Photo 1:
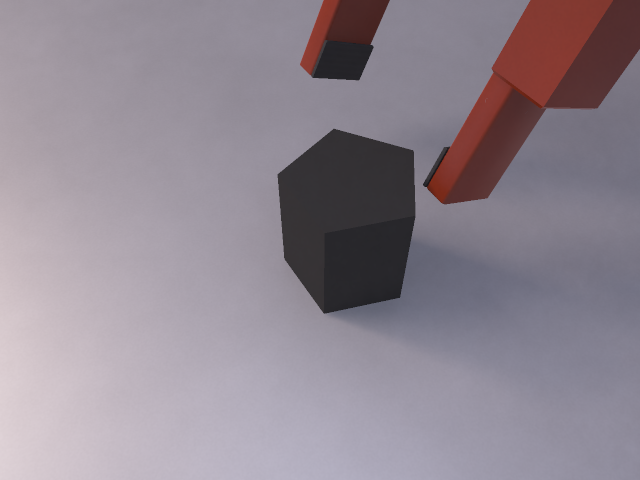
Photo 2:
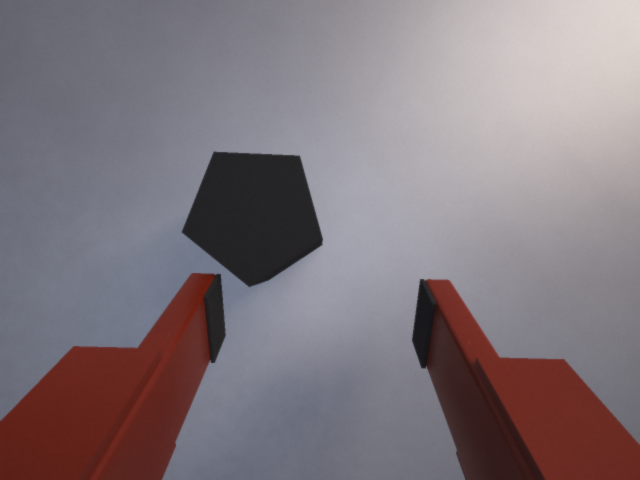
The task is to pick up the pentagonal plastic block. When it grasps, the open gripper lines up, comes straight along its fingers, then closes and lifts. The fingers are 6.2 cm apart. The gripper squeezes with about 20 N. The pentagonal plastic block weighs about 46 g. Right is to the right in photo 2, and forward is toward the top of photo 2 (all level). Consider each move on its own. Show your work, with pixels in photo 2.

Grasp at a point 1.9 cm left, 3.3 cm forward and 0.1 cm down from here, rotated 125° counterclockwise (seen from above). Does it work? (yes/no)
Open fingertips: [213, 130] and [315, 285]
Their height above the table: 3.2 cm
Way in: clear.
The fingers overlap it by 1.7 cm from their tips.
Width at the pads: 4.0 cm
Once gripped, the pads press on it head-on.
Weight: about 46 g
Center of mass: [263, 220]
The pads can hold that.
Answer: yes

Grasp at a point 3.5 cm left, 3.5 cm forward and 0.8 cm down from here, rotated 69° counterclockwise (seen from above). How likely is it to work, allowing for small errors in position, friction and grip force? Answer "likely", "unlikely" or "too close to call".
Open fingertips: [183, 286] and [253, 124]
Their height above the table: 2.5 cm
Way in: clear.
The fingers overlap it by 2.5 cm from their tips.
Width at the pads: 3.8 cm
Once gripped, the pads press on it about 20° from head-on.
Weight: about 46 g
Center of mass: [263, 220]
The pads can hold that.
Answer: likely

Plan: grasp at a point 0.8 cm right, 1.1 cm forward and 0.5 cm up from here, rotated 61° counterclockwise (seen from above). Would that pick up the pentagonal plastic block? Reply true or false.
Open fingertips: [293, 360] and [394, 188]
Their height above the table: 3.9 cm
Way in: clear.
Between the pads: nothing. They close 0.2 cm short of it.
Answer: false

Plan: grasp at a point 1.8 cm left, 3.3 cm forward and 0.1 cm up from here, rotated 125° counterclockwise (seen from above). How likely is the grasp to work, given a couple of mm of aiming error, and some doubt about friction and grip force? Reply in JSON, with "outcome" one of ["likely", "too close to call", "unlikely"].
Open fingertips: [214, 128] and [318, 285]
Their height above the table: 3.4 cm
Way in: clear.
The fingers overlap it by 1.5 cm from their tips.
Width at the pads: 4.0 cm
Once gripped, the pads press on it head-on.
Weight: about 46 g
Center of mass: [263, 220]
The pads can hold that.
Answer: {"outcome": "likely"}

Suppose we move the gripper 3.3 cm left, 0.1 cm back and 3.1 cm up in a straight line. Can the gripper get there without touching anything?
Path of the gripper's tip: [319, 307] to [181, 326]
Height above the table: 3.3 cm to 6.5 cm
Nothing is in the way.
Answer: Yes
